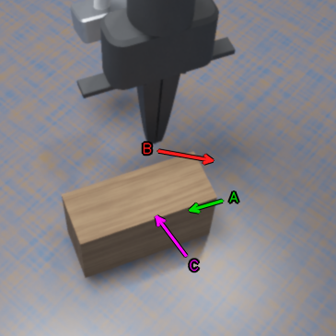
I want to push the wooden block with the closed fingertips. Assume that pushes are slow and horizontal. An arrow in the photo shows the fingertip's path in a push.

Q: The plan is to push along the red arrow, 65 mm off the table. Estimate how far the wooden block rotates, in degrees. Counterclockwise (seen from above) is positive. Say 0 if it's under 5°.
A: -9

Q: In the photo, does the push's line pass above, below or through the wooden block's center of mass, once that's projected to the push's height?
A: Above it
